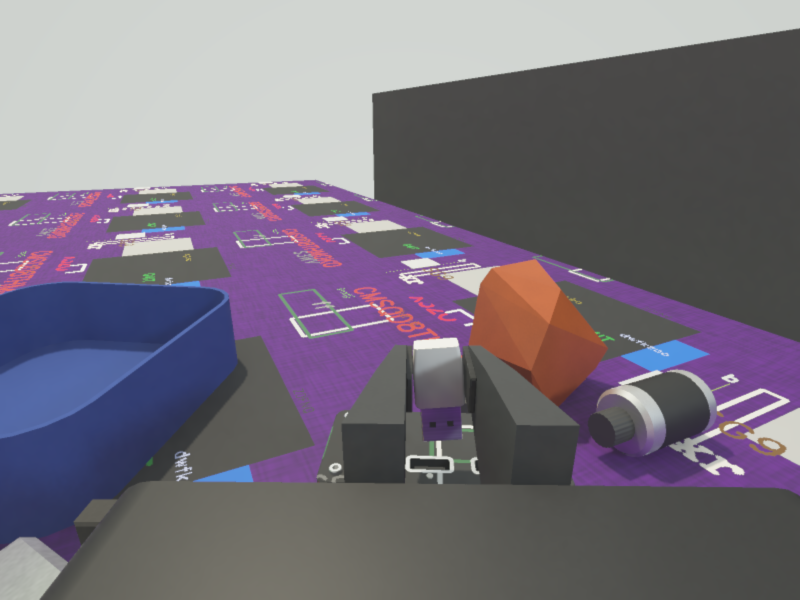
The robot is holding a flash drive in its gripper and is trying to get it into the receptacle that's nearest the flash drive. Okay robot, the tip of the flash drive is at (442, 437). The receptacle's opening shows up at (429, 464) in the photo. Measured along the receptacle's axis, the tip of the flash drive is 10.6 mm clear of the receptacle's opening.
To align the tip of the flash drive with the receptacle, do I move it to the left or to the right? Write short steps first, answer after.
Tip at (442, 437), receptacle at (429, 464)
Gap along the axis ≈ 10.6 mm
Pushed straight in, it lands at (441, 465)
Its miss has a component of 11.5 px to the right
Scale that way ≈ 3.19 px/mm
Offset = 11.5 / 3.19 = 3.6 mm
Answer: left

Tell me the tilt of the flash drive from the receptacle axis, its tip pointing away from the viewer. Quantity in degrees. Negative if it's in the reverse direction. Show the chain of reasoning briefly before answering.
If it were straight, the flash drive would be seen about 53° from end-on
It's seen about 59° from end-on
Its back end leans 59 - 53 = 6° away from the viewer, so its tip points toward the viewer
Answer: -6

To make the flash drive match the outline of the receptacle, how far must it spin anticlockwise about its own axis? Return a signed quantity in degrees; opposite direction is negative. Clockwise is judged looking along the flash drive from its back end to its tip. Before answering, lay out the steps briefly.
Across its tip, its midline runs from (422, 438) to (461, 435)
Matched to the receptacle, that would run from (422, 438) to (461, 436)
So it's rolled about 2° anticlockwise
Answer: -2

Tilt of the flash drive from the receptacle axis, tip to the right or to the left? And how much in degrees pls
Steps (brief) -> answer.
Tip at (442, 437)
30 mm back along its center line: (435, 344)
If it were straight, that would be at (445, 348)
The difference has a component of 9.7 px to the left
At about 3.5 px/mm, that's 9.7 / 3.5 = 2.8 mm
Its back end leans asin(2.8 / 30) = 5° that way, so its tip points to the right
Answer: 5° right

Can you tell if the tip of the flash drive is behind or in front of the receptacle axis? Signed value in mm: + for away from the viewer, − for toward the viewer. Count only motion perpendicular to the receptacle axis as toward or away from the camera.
-0.2
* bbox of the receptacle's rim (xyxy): [409, 458, 450, 470]
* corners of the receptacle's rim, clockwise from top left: (409, 458), (449, 459), (450, 470), (409, 469)
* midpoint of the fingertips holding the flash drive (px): (437, 361)
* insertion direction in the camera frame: [0.00, 0.94, 0.35]
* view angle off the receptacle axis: 50°
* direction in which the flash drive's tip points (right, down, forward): [0.08, 0.97, 0.25]
